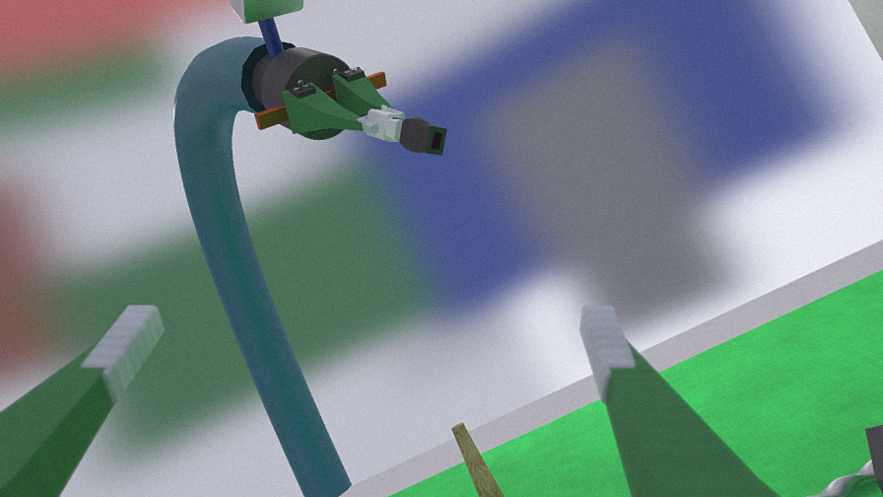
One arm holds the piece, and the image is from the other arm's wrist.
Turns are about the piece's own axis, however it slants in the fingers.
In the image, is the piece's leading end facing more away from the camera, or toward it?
toward
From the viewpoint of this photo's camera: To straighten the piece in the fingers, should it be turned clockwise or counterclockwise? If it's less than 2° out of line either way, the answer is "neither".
counterclockwise
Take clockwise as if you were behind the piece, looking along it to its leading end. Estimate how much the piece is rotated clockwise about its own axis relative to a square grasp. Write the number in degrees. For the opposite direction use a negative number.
-26
